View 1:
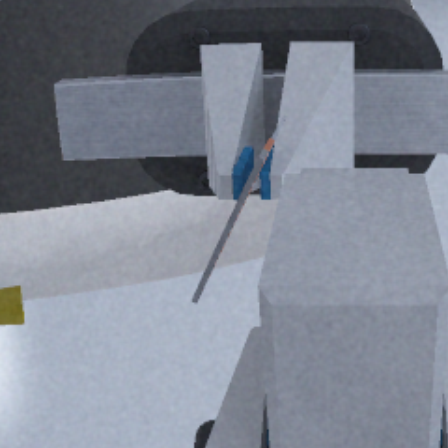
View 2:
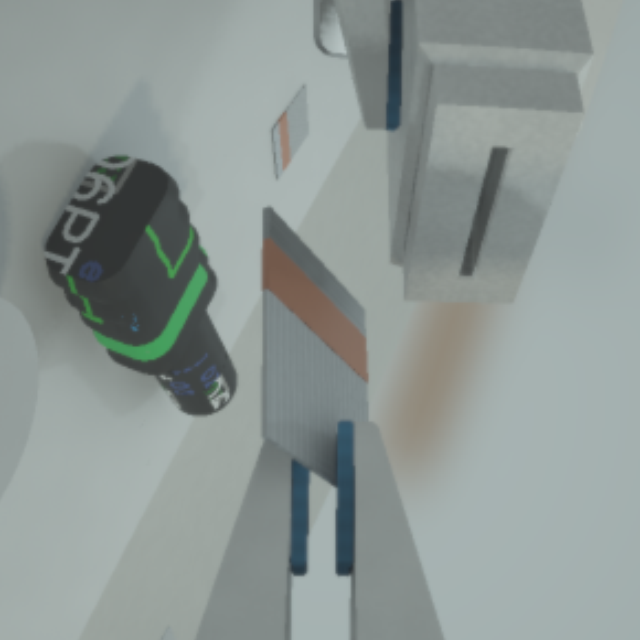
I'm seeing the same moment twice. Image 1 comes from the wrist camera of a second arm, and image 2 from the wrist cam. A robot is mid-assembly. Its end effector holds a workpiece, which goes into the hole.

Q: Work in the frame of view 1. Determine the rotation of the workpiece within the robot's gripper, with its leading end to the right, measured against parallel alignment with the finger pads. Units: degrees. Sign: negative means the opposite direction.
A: -2.2
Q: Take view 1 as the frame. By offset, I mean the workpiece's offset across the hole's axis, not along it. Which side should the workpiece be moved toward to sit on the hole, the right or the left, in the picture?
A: right
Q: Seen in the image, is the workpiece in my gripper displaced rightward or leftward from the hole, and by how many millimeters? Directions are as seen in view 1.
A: Leftward, 18.4 mm
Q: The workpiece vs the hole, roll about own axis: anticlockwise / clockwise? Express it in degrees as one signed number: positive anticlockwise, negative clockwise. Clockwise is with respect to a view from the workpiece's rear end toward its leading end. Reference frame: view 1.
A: 27.1
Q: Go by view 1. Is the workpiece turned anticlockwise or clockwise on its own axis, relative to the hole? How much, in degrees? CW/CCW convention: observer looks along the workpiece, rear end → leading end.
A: 27.1 deg anticlockwise
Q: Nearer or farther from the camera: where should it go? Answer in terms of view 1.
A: farther
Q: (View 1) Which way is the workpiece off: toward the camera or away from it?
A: Toward the camera, 5.4 mm.
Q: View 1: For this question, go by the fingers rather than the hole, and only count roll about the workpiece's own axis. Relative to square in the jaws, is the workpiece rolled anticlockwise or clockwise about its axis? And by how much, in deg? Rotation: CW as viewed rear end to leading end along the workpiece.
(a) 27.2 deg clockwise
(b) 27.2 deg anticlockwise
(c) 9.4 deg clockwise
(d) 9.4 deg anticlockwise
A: b
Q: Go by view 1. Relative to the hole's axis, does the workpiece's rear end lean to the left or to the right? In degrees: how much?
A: 2.6 deg right
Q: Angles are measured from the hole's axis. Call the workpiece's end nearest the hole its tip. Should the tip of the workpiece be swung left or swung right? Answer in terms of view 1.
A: It should be swung right.
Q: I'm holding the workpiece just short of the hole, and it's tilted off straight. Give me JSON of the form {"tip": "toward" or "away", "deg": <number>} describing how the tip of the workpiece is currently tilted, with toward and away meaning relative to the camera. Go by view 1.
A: {"tip": "toward", "deg": 2.3}
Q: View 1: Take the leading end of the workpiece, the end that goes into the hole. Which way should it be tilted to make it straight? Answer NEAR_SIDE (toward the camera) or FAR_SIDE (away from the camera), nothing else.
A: FAR_SIDE
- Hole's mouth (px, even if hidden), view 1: (354, 293)
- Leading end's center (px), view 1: (225, 233)
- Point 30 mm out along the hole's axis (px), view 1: (354, 210)
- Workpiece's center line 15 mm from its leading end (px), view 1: (244, 197)
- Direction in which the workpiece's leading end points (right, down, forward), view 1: [-0.04, 0.43, -0.90]
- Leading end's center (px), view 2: (318, 262)
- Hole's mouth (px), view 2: (481, 219)
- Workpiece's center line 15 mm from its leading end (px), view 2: (320, 383)
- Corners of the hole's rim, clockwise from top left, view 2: (492, 148), (509, 149), (472, 277), (458, 277)
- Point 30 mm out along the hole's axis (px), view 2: (500, 497)
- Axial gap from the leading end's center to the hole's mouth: 0.05 cm
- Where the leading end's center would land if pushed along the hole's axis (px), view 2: (318, 259)
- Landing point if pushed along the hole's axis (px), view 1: (225, 234)
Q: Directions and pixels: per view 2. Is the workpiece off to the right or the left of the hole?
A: It's off to the left.
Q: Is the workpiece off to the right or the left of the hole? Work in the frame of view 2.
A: It's off to the left.
